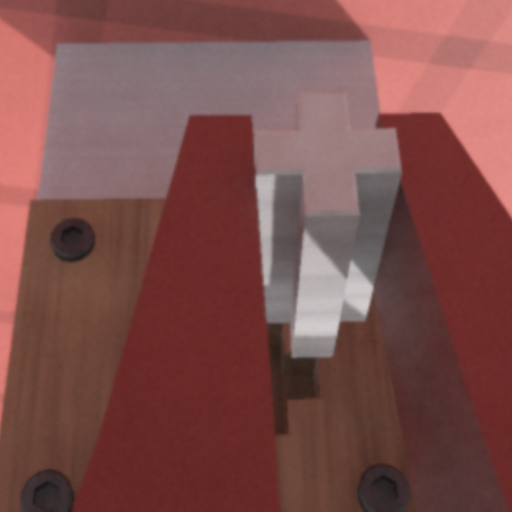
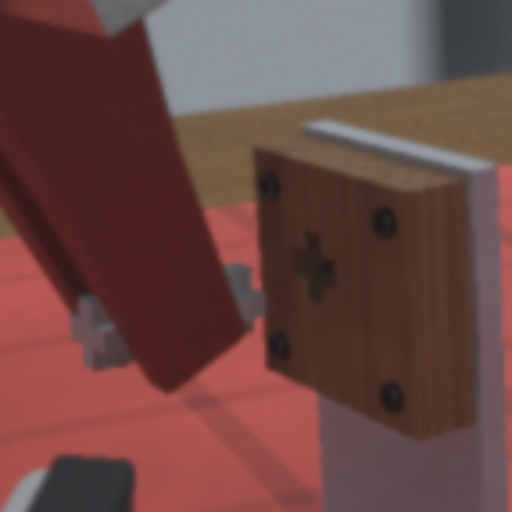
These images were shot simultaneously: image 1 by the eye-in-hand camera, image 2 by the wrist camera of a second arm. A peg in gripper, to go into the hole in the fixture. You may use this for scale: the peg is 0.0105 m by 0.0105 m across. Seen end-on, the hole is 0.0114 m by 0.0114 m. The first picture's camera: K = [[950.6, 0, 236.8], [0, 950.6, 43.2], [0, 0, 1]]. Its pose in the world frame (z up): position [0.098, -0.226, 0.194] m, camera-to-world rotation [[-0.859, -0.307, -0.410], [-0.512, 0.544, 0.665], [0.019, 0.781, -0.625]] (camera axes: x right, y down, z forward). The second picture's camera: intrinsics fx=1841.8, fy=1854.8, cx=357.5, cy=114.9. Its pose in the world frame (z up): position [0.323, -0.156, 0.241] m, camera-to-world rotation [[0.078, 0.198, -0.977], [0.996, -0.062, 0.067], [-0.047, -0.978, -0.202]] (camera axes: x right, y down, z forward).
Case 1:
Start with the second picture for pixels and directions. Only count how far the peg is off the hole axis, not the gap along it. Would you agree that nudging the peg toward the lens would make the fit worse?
No
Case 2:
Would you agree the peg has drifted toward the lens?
No
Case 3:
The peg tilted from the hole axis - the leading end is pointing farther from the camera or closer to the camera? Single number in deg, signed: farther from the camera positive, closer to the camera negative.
1
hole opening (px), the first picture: (263, 376)
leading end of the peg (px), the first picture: (308, 303)
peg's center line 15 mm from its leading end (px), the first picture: (317, 232)
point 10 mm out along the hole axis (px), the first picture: (266, 338)
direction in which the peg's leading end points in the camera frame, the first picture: [0.01, 0.62, 0.79]
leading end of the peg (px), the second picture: (247, 296)
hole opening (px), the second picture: (313, 267)
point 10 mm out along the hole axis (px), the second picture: (259, 280)
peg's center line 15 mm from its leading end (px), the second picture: (164, 316)
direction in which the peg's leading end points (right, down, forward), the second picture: [0.81, -0.15, 0.57]
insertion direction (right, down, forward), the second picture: [0.82, -0.15, 0.55]
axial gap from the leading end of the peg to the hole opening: 9.8 mm
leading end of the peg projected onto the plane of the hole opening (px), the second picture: (300, 283)
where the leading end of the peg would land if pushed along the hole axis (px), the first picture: (302, 342)
